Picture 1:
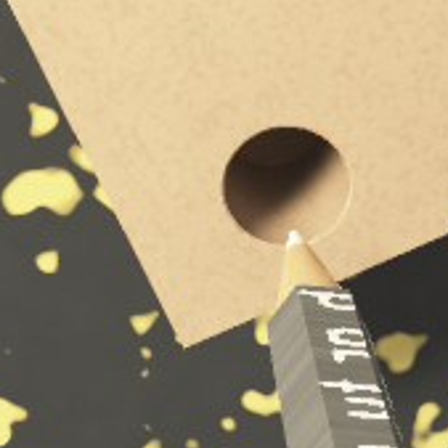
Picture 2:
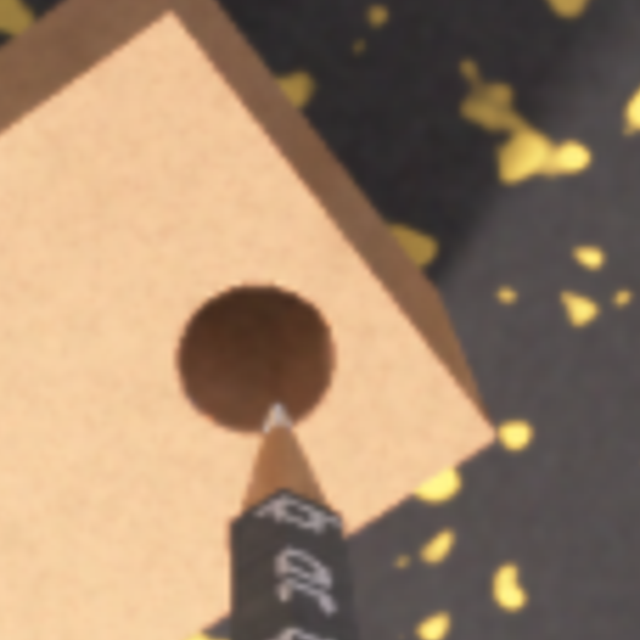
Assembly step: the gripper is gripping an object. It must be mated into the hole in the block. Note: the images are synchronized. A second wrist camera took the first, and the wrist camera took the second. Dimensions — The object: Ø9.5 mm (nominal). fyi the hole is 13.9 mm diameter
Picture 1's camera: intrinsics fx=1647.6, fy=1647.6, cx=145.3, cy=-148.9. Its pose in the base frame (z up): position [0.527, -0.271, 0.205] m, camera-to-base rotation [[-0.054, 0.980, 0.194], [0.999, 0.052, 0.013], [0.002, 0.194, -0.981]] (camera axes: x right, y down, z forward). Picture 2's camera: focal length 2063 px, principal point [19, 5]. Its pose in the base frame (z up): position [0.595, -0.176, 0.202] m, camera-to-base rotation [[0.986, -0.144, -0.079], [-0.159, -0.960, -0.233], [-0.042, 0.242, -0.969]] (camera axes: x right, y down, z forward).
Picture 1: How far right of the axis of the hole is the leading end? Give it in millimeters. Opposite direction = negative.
-0.3

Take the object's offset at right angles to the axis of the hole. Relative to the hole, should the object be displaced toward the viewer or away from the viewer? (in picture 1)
Toward the viewer

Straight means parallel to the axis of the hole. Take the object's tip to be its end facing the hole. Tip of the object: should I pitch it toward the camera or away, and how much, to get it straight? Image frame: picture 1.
Toward, 2°

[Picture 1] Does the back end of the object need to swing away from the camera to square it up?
Yes

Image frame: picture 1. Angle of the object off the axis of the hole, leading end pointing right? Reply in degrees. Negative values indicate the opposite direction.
-1
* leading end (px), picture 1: [294, 234]
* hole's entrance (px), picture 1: [287, 187]
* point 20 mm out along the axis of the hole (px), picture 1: [304, 267]
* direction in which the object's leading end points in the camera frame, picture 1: [0.00, -0.15, 0.99]
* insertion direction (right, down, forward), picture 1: [0.00, -0.19, 0.98]
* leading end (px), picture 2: [277, 410]
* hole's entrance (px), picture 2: [257, 359]
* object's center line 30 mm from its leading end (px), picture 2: [292, 601]
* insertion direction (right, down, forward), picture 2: [0.04, -0.24, 0.97]
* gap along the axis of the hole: 10.4 mm
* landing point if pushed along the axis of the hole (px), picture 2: [267, 358]
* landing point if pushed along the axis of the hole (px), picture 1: [285, 195]

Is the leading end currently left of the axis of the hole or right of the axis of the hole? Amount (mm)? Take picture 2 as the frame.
right, 0.9 mm

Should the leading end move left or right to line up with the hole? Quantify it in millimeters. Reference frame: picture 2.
left, 0.9 mm
